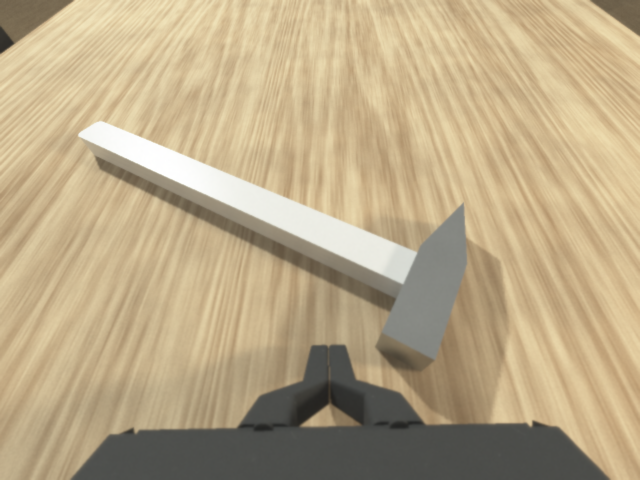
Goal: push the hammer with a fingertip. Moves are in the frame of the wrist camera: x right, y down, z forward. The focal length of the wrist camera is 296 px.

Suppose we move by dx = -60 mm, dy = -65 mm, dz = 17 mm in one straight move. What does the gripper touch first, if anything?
Nothing

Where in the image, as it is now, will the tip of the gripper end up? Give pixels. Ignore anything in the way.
(204, 208)

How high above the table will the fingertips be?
32 mm
